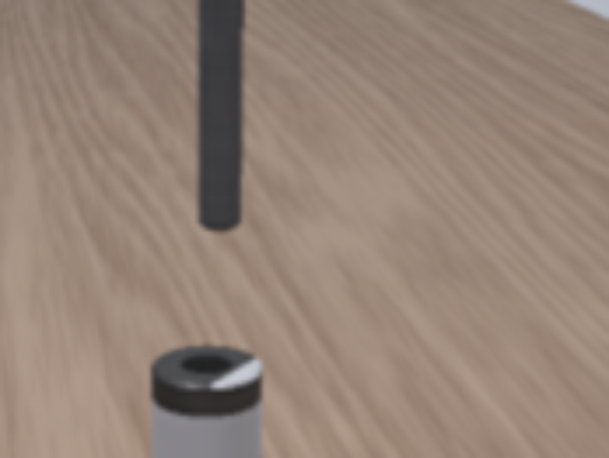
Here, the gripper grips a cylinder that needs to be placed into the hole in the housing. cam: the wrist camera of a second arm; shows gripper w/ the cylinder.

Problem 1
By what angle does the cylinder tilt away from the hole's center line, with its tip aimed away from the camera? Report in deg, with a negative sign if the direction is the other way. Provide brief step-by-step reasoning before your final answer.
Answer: If it were straight, the cylinder would be seen about 73° from end-on
It's seen about 72° from end-on
Its top leans 73 - 72 = 1° nearer to the camera, so its tip points further from the camera
Answer: +1
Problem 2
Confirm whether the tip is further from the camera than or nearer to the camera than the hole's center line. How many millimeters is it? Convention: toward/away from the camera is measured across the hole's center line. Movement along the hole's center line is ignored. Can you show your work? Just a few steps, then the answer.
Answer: Tip at [219, 227], hole at [206, 364]
Gap along the axis ≈ 21.8 mm
Pushed straight in, it lands at [220, 381]
Its miss has a component of 17.7 px nearer to the camera
Scale that way ≈ 2.77 px/mm
Offset = 17.7 / 2.77 = 6.4 mm
Answer: 6.4 mm nearer
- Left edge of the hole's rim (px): [179, 364]
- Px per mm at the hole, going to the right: 7.2
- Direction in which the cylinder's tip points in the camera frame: [-0.01, 0.95, 0.30]
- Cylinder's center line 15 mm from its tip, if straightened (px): [219, 115]
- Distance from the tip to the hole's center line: 6.6 mm
